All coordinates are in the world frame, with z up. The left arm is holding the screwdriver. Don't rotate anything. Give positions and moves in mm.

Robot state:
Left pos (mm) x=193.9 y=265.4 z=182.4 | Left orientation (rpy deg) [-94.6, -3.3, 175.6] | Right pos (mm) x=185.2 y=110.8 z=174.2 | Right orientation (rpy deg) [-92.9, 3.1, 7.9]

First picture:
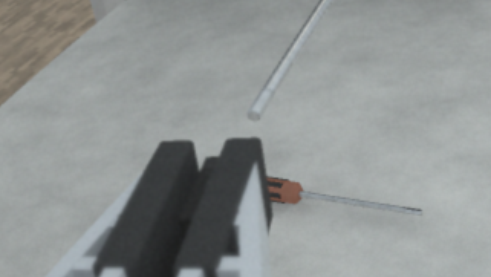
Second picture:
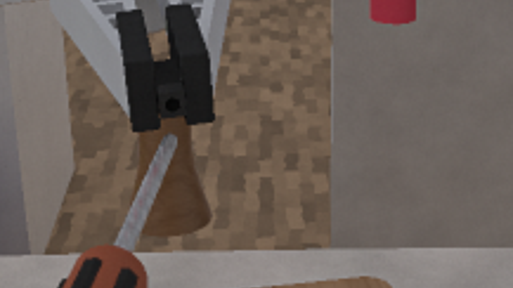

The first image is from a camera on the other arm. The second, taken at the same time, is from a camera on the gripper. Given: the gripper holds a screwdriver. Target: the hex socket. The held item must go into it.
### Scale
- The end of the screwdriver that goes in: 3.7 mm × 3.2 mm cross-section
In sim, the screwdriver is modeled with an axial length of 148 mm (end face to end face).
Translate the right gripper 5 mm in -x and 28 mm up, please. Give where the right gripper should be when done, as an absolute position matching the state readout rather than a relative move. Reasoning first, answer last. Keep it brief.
Now at x=185.2 y=110.8 z=174.2
Move by x=-5.0 y=0.0 z=28.0
x: 185.2 - 5.0 = 180.2
y: 110.8 + 0.0 = 110.8
z: 174.2 + 28.0 = 202.2
So: x=180.2 y=110.8 z=202.2
